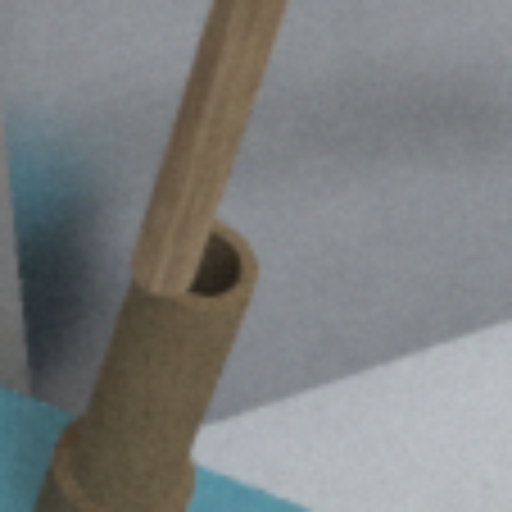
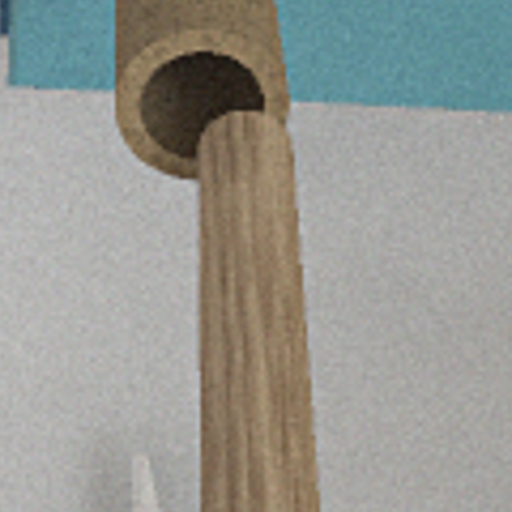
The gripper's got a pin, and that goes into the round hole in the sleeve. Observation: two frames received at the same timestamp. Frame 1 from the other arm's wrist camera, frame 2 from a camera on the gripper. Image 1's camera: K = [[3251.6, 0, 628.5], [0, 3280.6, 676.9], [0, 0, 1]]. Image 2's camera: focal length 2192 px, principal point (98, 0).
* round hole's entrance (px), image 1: (200, 261)
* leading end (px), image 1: (161, 271)
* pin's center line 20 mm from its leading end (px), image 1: (204, 139)
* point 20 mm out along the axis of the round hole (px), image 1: (246, 136)
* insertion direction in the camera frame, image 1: [-0.33, 0.51, 0.79]
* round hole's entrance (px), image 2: (202, 106)
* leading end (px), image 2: (245, 150)
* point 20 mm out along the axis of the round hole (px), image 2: (213, 269)
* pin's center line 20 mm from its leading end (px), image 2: (252, 321)
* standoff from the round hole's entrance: 0 mm
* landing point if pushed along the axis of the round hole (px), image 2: (245, 148)
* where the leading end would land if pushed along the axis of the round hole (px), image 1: (161, 272)

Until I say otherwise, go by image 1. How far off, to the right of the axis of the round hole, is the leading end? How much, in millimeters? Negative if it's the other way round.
-3

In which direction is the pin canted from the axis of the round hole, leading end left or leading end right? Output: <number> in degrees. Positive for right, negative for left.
1

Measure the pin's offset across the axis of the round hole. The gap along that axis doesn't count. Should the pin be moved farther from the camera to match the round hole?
Yes

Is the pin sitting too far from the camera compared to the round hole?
No

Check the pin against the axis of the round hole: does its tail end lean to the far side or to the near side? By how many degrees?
2° to the far side

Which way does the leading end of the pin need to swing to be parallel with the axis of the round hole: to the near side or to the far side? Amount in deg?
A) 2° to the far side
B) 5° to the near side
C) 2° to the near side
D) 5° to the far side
A
